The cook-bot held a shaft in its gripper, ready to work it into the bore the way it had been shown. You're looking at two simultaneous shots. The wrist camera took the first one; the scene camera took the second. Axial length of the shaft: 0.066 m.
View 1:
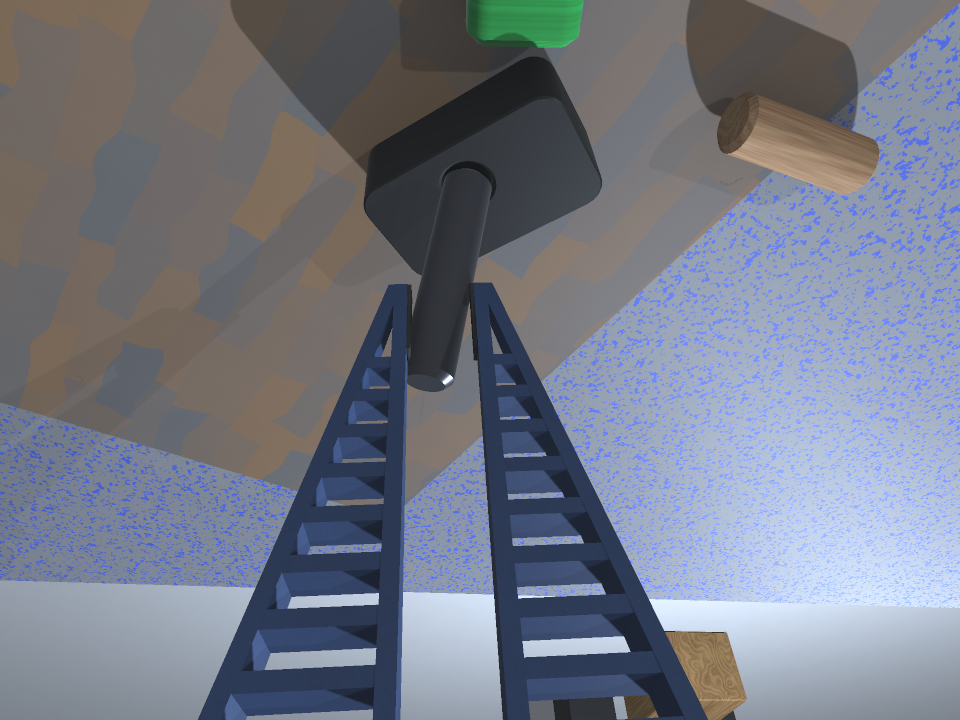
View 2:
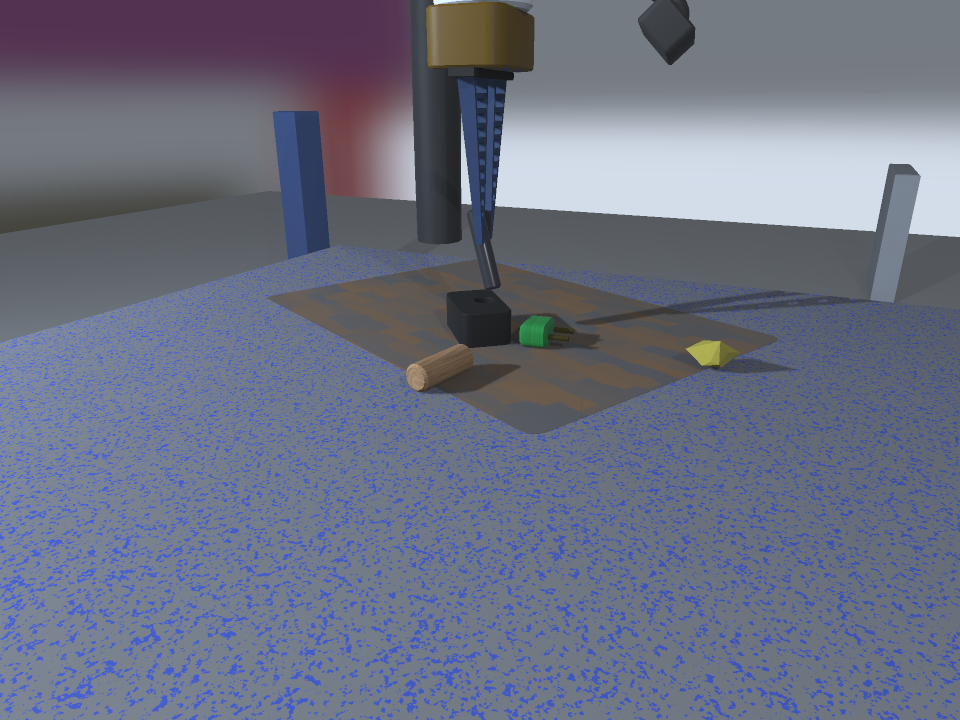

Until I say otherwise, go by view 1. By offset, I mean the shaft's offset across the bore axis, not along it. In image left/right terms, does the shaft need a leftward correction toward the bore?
Yes
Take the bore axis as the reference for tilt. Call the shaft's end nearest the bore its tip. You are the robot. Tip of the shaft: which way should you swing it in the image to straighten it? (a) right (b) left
b
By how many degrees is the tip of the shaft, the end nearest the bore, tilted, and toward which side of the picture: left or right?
13° to the right
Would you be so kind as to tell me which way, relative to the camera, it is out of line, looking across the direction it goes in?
Toward the camera
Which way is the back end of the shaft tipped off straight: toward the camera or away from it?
The back end is tipped away from the camera.
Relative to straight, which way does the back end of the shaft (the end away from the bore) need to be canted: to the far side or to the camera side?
Camera side
